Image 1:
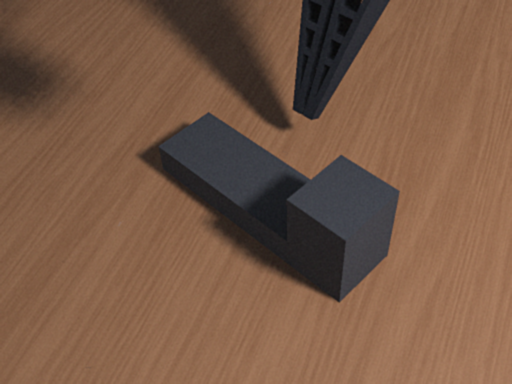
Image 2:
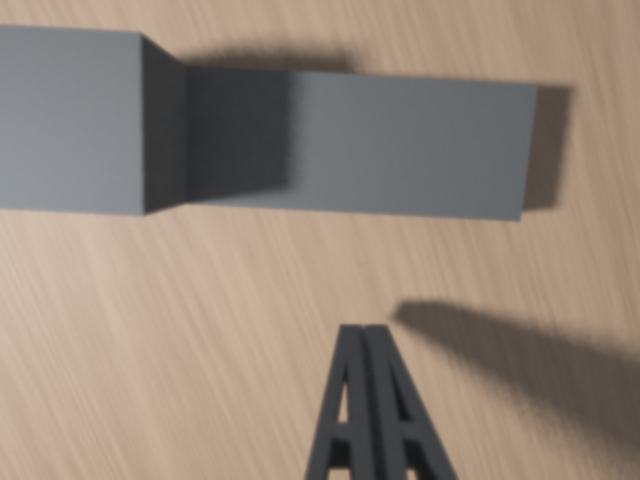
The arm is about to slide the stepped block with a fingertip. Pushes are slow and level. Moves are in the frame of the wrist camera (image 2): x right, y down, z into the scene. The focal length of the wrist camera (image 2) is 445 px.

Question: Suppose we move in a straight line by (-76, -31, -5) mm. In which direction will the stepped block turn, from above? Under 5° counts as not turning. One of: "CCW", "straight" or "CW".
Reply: straight

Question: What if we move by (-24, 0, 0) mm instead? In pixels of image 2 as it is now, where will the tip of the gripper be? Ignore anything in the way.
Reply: (261, 332)

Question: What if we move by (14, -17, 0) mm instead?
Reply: (420, 261)

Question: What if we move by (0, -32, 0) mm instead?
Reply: (362, 199)
